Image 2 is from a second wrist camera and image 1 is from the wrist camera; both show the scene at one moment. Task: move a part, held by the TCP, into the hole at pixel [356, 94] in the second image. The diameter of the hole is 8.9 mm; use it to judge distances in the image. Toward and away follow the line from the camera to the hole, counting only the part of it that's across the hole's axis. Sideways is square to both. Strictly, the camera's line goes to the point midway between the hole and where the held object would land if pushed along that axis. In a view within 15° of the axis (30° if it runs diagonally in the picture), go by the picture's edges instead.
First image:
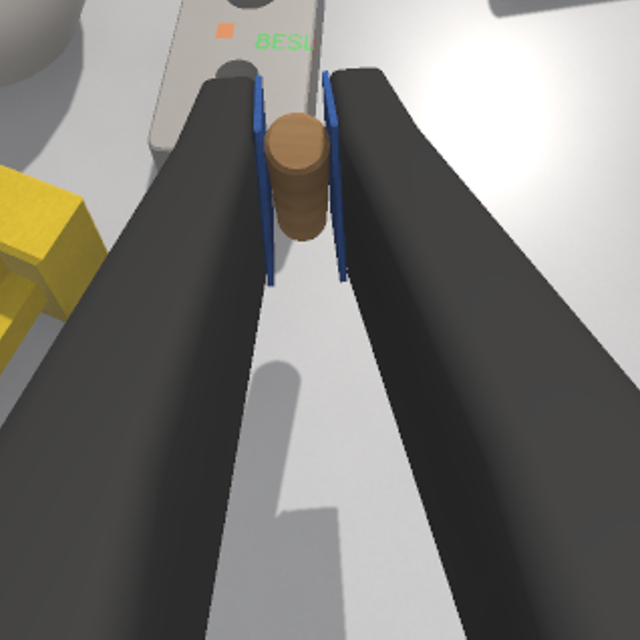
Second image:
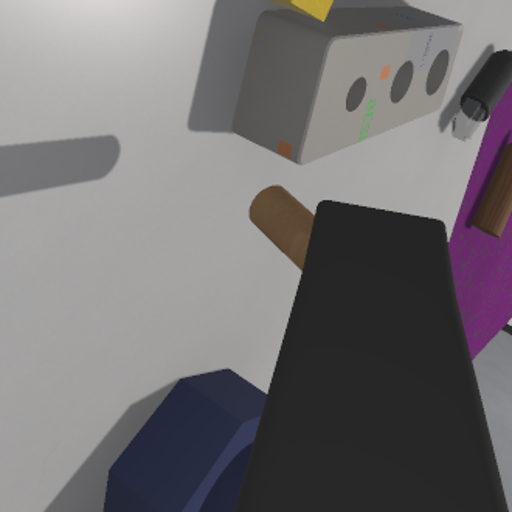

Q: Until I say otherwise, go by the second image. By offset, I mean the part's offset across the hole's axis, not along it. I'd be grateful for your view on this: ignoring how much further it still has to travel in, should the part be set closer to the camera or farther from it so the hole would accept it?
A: farther
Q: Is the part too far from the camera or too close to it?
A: Too close to the camera, by 23.3 mm.
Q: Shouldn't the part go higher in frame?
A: Yes
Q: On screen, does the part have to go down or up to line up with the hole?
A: Up
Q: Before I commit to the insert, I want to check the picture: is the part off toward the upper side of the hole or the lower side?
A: It's off toward the lower side in the picture.
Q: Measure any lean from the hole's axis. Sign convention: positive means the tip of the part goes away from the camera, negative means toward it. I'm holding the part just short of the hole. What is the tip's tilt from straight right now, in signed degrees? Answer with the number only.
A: 13
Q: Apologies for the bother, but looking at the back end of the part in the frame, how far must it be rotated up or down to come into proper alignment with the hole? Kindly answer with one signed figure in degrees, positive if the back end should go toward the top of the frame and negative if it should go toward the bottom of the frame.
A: +9°
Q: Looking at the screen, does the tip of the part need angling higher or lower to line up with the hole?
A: Lower
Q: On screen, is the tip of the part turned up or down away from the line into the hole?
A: up
